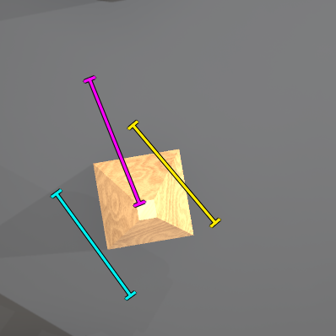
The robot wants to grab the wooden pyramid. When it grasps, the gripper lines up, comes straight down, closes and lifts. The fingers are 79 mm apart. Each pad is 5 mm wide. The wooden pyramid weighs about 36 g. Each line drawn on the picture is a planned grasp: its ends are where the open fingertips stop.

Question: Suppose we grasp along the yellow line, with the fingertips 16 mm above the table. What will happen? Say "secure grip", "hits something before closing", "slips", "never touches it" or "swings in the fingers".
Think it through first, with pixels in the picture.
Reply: Open fingertips: (132, 125) and (215, 222)
Way in: clear.
The fingers overlap it by 6 mm from their tips.
They meet a corner or a slope.
That's too steep for friction to hold.
Answer: slips
